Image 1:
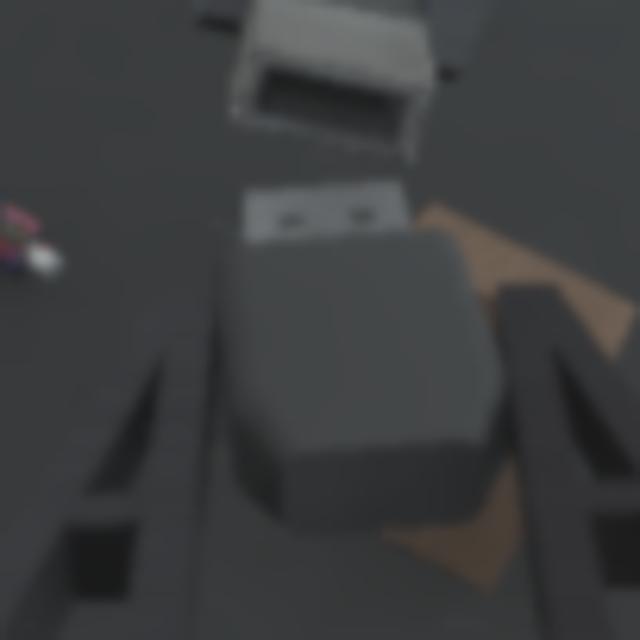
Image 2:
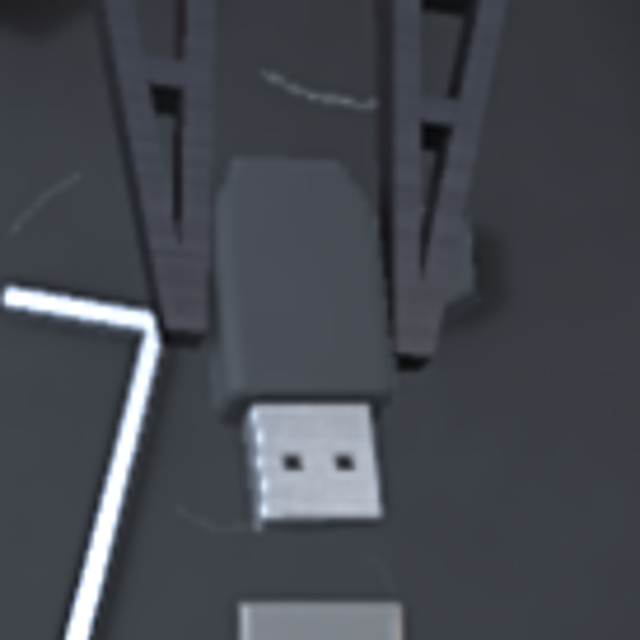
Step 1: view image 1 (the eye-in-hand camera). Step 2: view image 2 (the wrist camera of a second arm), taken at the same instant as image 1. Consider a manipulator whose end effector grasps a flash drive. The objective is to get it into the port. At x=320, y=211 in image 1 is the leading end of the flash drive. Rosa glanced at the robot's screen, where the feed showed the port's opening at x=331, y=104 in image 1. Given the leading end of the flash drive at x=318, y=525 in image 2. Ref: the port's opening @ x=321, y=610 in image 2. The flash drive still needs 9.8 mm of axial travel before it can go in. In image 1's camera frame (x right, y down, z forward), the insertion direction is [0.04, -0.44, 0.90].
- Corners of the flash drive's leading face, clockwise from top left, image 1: x=241, y=191, x=397, y=179, x=398, y=231, x=244, y=243
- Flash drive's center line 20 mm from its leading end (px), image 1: x=350, y=341
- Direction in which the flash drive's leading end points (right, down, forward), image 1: [-0.06, -0.45, 0.89]
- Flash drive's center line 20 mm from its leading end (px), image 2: x=298, y=335
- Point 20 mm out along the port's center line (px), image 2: x=321, y=409
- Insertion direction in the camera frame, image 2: [-0.01, 0.98, -0.21]
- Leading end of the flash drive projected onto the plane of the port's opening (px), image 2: x=318, y=622
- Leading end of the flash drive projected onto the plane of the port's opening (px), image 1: x=320, y=159

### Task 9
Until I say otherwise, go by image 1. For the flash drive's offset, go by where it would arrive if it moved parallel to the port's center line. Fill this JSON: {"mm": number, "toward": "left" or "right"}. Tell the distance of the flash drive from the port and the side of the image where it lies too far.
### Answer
{"mm": 1, "toward": "left"}

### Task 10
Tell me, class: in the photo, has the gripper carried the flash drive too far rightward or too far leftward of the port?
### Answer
It has carried it too far leftward.

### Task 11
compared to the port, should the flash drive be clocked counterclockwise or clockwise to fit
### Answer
clockwise

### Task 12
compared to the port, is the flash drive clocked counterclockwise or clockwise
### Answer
counterclockwise

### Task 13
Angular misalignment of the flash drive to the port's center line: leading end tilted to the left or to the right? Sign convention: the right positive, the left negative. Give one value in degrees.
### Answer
-6

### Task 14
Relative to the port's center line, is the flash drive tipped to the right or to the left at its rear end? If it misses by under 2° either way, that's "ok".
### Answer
Right

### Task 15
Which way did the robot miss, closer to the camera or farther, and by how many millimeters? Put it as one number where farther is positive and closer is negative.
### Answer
+5 mm

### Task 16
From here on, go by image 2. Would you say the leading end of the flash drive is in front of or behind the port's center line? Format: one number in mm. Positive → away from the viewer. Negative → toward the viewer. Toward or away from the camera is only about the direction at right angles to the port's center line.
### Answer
+5

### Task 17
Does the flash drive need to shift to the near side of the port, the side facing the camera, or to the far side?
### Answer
near
